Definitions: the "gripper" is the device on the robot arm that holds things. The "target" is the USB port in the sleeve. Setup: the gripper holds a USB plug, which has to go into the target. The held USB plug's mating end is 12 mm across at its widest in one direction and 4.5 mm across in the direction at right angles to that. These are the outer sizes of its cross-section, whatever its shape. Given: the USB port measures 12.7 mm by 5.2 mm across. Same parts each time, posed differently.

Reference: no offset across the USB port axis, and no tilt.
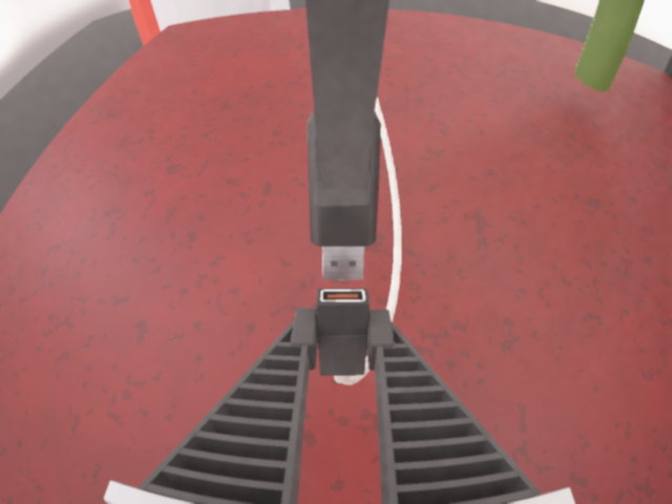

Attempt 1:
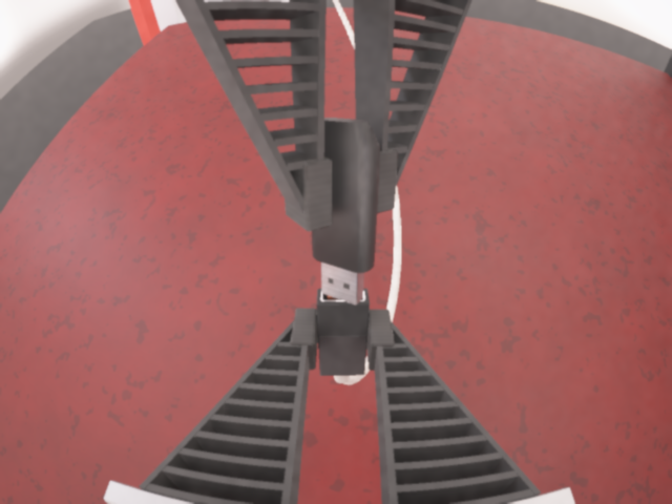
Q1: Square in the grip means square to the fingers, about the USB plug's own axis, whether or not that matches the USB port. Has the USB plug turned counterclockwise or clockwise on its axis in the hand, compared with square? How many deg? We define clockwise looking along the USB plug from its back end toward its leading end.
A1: 27° counterclockwise
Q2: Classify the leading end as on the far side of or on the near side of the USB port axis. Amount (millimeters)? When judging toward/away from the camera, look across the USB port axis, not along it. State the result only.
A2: 3 mm to the near side
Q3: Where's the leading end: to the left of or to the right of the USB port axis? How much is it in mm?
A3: 0 mm
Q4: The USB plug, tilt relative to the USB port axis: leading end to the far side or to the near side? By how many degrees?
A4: 0°
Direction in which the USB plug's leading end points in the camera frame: [0.00, 0.88, 0.47]

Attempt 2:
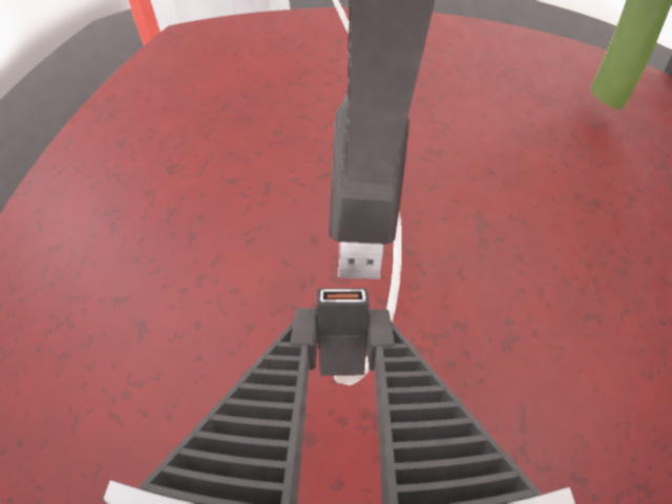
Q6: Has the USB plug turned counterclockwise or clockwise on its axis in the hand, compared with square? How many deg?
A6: 2° counterclockwise
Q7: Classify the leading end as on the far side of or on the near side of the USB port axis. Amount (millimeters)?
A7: 2 mm to the near side
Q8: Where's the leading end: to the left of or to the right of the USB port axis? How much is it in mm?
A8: 5 mm right
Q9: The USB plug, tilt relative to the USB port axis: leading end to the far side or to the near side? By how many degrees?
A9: 2° to the near side
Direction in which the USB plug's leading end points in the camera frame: [-0.06, 0.90, 0.43]

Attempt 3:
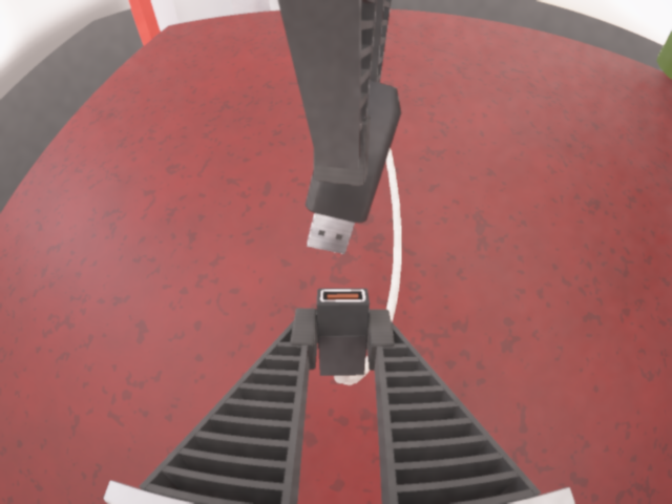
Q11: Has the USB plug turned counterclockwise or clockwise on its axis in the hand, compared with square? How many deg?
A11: 10° counterclockwise
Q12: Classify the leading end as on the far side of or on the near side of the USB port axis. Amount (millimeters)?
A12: 7 mm to the far side
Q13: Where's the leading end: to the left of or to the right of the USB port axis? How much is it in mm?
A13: 5 mm left
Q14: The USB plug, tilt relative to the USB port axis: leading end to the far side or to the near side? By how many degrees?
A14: 3° to the far side
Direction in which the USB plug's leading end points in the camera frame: [-0.25, 0.84, 0.49]

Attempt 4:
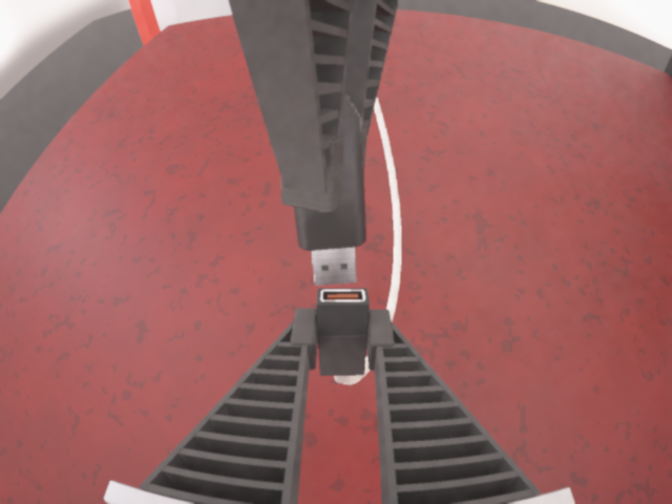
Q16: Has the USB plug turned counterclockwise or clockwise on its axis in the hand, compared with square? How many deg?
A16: 23° counterclockwise
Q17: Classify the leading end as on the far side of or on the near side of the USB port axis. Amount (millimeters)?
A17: 4 mm to the near side
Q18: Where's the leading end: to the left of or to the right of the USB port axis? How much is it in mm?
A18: 2 mm left
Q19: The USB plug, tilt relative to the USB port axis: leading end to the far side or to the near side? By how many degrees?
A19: 2° to the near side
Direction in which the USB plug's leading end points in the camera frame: [0.07, 0.90, 0.44]

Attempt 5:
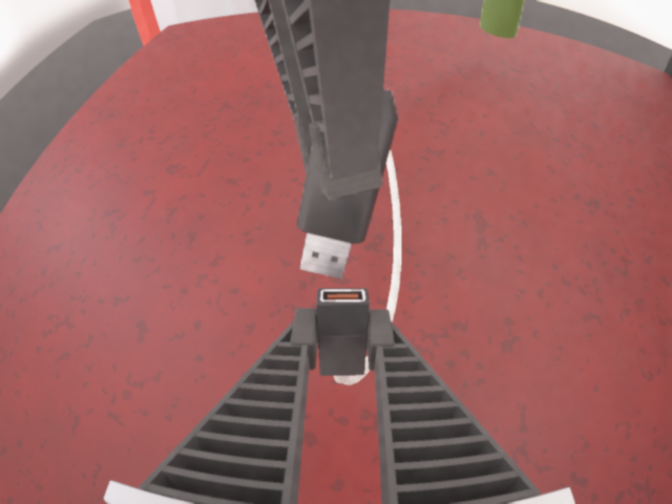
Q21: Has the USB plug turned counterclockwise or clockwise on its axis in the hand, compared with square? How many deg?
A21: 21° clockwise
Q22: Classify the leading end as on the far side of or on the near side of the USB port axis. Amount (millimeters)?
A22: 5 mm to the near side
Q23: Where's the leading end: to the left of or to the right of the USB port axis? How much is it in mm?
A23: 6 mm left
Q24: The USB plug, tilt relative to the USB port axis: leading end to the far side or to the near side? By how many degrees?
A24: 1° to the near side
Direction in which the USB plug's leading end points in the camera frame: [-0.22, 0.87, 0.44]

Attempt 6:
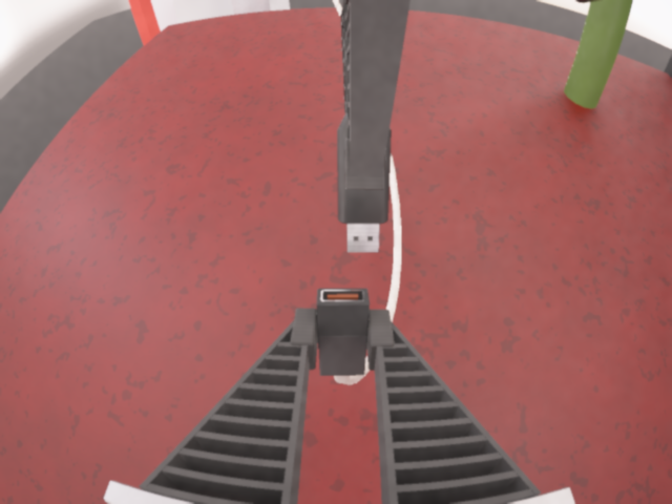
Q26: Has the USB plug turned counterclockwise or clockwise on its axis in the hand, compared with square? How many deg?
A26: 2° clockwise
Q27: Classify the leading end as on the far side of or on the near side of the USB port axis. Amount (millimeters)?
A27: 29 mm to the far side
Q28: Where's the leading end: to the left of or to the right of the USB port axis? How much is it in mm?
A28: 6 mm right
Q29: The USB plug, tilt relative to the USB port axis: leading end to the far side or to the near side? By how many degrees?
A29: 4° to the near side
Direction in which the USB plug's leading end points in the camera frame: [0.01, 0.91, 0.41]

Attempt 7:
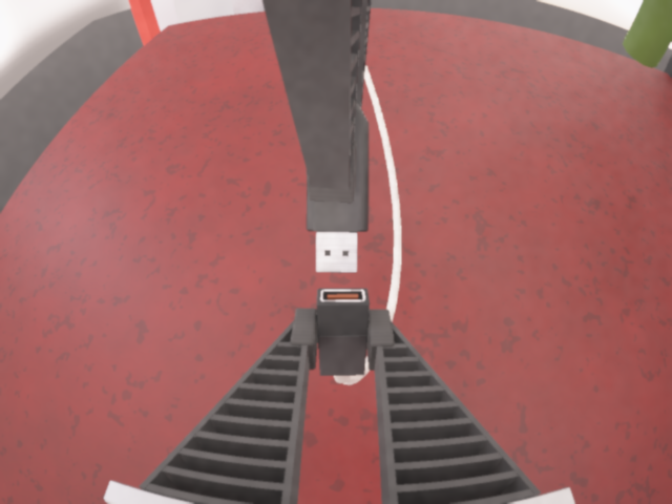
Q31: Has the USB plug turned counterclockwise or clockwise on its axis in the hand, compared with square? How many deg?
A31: 5° counterclockwise
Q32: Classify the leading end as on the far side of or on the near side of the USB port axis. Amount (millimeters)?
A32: 1 mm to the far side
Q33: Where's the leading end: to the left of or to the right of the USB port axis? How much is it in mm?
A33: 2 mm left
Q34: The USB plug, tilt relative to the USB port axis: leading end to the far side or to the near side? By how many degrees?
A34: 25° to the near side
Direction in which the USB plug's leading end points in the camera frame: [-0.01, 1.00, 0.06]
